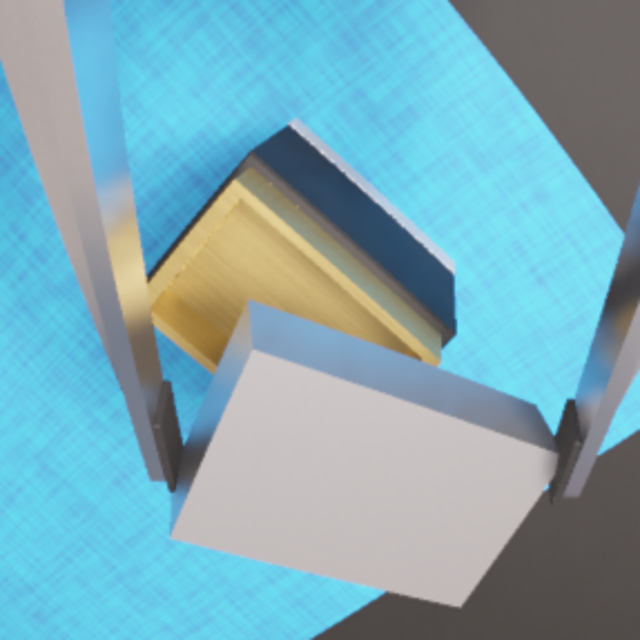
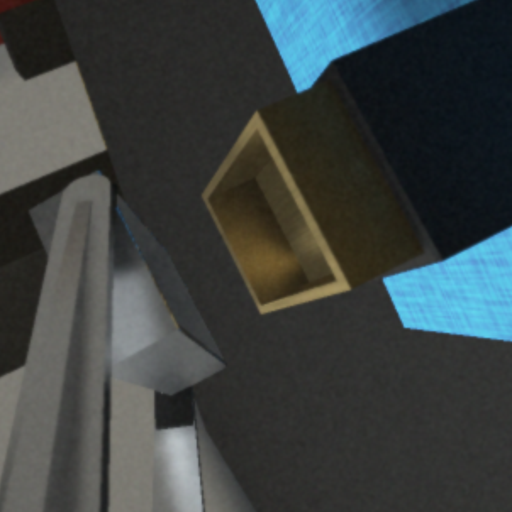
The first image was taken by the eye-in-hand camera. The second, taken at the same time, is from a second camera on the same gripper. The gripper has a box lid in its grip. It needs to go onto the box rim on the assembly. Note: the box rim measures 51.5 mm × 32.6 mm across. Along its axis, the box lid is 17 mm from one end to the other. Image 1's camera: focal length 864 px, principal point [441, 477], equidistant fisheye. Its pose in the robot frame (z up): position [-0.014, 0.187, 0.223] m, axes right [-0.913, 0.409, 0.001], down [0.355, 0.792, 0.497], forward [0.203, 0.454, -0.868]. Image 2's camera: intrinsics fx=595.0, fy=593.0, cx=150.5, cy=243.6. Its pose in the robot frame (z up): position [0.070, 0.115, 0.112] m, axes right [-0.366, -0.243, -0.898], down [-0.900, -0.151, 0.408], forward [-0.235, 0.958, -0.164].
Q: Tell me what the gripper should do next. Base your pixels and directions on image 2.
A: Swing the box lid's rear end 4.2° toward the top of the picture and 15.1° nearer to the camera, pivoting on its leading end. Turn it 16.1° clockwise, as seen from its rear end. Shift the box lid 1.7 mm toward the top of the picture and 20.0 mm nearer to the camera. Then guide it straight on.

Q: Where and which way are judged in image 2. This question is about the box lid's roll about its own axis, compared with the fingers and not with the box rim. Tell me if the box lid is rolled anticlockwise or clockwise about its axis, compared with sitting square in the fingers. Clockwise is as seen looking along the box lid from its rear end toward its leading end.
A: clockwise
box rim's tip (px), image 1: [283, 332]
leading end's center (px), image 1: [355, 438]
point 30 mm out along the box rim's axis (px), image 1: [252, 398]
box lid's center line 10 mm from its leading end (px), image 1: [364, 472]
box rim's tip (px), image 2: [259, 231]
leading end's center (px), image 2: [172, 280]
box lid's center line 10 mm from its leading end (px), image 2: [134, 301]
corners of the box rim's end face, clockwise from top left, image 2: [256, 110], [351, 289], [261, 314], [201, 195]
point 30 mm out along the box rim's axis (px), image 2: [125, 294]
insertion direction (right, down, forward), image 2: [0.90, -0.41, 0.16]
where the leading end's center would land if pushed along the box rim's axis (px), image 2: [236, 250]
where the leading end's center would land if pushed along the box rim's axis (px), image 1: [362, 398]
